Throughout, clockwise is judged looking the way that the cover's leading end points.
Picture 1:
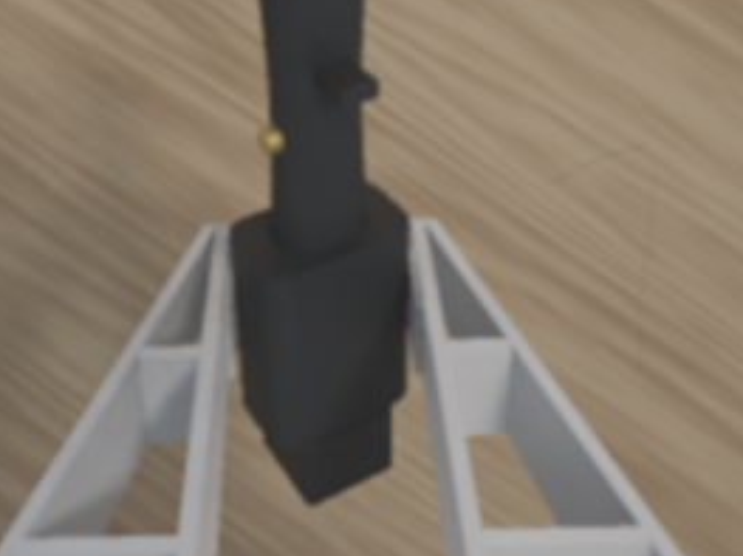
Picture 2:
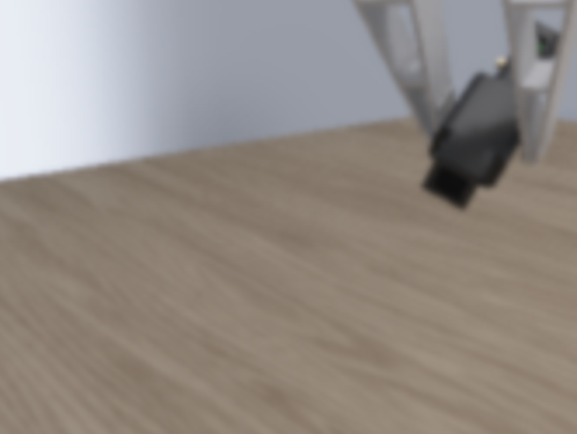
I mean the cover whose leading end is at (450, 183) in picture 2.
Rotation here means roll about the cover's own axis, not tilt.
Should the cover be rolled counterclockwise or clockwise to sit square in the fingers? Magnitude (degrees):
clockwise, 29°
